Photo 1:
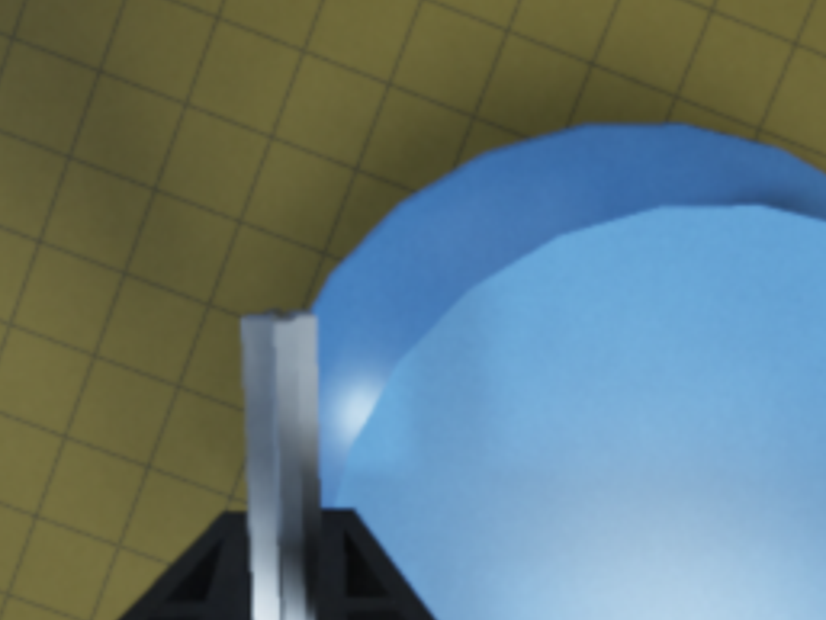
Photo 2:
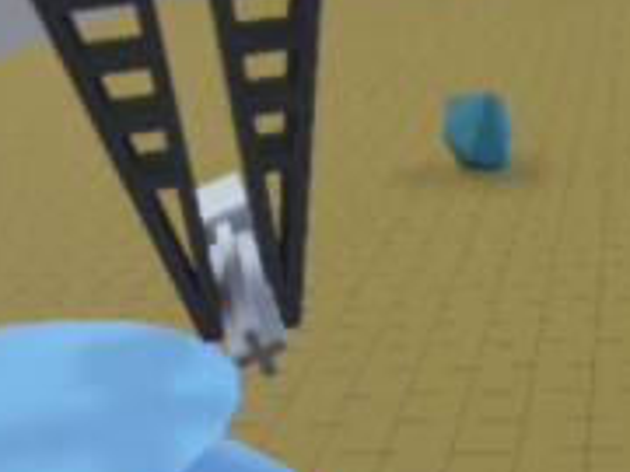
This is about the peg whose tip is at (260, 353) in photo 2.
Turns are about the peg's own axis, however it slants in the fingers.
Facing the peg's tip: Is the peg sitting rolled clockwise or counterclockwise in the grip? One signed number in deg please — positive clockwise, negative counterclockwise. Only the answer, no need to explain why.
-15
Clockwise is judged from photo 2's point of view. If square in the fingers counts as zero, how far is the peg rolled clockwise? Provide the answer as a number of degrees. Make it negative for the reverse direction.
-15
